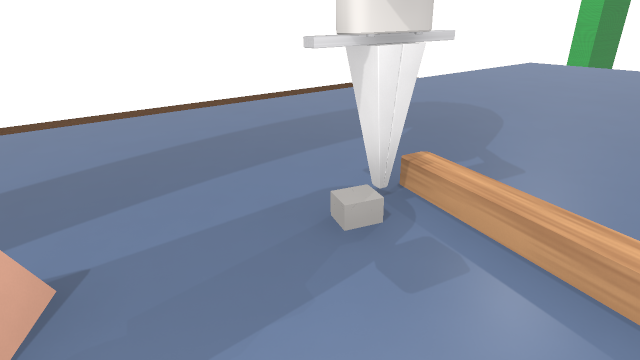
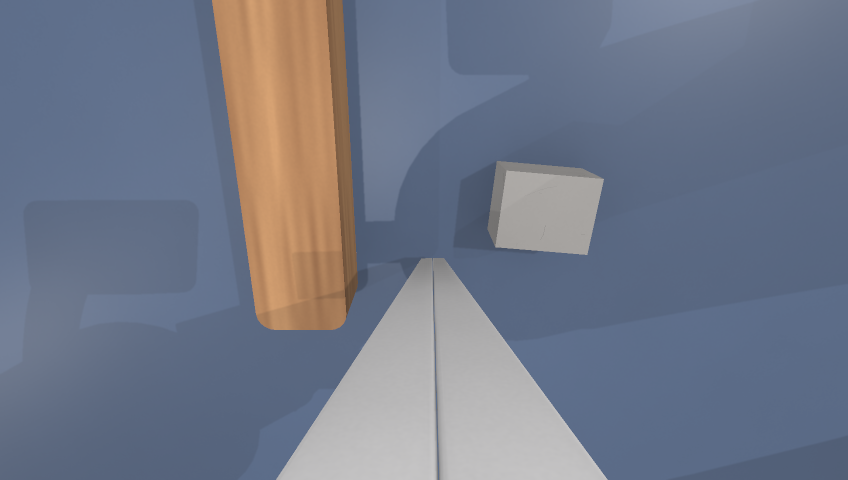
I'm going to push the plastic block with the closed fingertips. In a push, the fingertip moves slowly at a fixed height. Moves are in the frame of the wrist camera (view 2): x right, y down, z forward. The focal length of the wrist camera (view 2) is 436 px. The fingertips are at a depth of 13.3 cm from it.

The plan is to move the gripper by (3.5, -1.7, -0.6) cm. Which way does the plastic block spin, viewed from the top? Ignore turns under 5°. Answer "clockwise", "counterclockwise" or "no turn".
counterclockwise
